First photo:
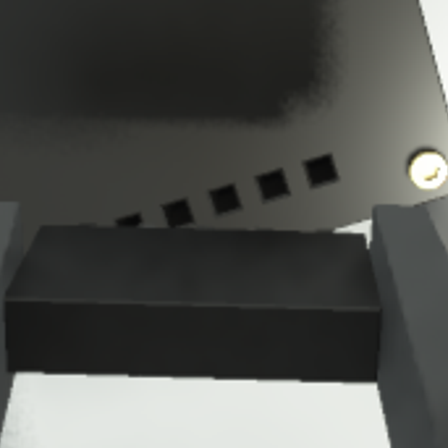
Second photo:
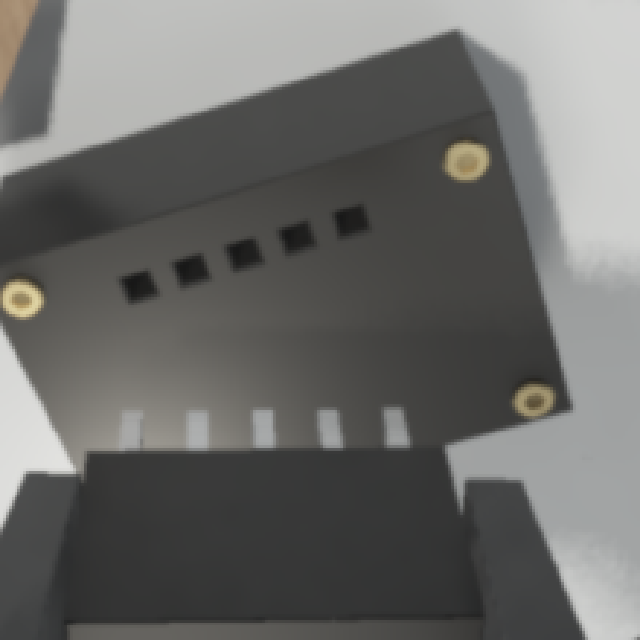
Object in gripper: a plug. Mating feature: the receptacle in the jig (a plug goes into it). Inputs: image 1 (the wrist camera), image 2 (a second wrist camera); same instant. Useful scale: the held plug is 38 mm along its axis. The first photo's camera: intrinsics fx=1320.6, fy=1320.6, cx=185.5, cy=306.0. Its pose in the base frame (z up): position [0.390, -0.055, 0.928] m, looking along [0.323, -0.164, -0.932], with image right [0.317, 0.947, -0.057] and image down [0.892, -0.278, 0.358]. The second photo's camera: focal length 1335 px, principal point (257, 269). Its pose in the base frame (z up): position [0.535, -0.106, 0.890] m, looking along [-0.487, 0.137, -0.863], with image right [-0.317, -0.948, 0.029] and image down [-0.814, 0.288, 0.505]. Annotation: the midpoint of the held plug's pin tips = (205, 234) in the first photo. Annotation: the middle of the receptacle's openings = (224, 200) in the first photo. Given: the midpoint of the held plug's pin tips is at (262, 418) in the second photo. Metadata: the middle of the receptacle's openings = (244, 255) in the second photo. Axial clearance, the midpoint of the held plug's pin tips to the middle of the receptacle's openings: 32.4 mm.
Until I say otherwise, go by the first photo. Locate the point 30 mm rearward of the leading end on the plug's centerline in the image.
(194, 314)
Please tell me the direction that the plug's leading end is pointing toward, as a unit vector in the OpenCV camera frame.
[0.06, -0.36, 0.93]
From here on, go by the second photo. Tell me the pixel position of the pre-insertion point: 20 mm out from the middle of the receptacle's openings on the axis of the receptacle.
(247, 331)
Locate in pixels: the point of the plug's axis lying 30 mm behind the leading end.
(272, 592)
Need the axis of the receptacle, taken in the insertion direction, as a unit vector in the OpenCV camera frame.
[-0.03, -0.50, 0.86]
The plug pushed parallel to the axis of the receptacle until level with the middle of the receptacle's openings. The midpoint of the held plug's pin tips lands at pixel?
(255, 283)
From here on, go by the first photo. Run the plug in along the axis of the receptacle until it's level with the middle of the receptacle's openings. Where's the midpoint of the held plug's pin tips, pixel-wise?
(214, 171)
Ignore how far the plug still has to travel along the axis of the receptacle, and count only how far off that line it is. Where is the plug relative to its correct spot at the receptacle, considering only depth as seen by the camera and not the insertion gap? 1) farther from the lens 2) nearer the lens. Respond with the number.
2
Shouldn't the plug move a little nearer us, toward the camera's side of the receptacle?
No
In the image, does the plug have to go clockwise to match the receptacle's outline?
No.
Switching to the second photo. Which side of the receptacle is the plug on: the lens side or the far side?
the far side
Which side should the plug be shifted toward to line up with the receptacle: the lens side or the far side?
the lens side
